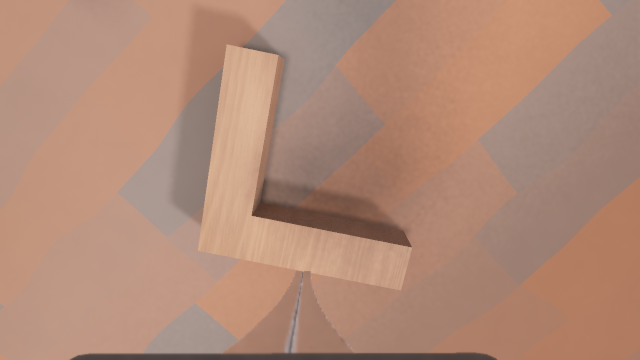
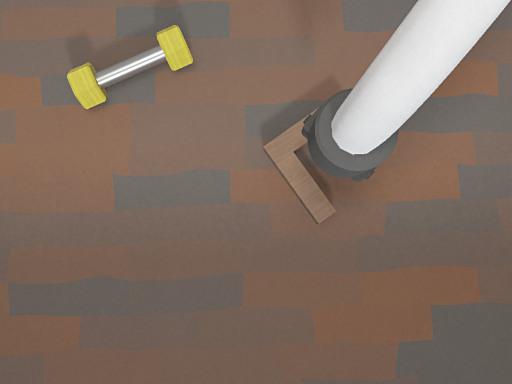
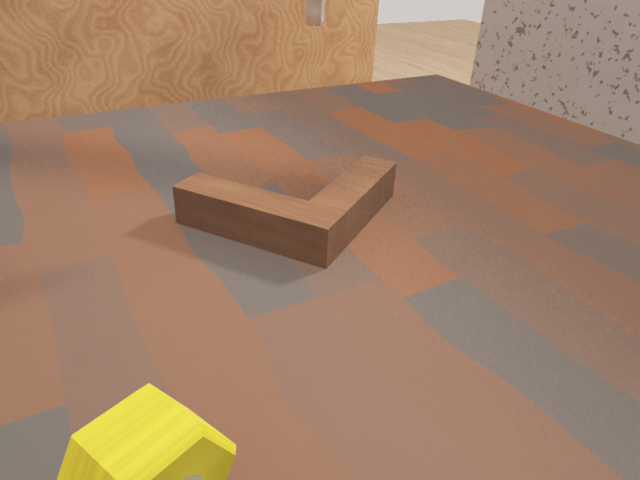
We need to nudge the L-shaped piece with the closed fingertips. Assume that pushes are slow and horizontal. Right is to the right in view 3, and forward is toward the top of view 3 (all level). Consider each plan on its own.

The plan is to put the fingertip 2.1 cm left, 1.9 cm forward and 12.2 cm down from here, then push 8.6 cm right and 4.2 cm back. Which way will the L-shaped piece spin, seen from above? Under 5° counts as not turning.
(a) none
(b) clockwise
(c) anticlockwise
b

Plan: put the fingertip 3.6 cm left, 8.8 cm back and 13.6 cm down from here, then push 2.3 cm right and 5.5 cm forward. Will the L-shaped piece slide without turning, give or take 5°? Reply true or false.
true

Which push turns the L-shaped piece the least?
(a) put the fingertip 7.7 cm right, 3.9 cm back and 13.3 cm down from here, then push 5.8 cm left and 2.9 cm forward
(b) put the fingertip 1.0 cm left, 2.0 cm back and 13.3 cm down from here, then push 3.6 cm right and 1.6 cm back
(b)

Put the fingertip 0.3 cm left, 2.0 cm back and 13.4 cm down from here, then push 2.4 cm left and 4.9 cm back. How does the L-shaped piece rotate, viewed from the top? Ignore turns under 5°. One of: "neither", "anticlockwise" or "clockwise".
neither

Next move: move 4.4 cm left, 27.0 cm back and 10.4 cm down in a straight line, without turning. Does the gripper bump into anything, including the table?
Yes.

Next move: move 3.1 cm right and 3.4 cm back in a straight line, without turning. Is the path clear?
Yes

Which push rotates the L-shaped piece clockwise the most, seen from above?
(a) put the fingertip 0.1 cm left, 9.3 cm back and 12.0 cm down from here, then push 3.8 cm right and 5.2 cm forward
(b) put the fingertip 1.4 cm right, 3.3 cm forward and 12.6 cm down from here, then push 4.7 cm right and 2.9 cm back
(b)
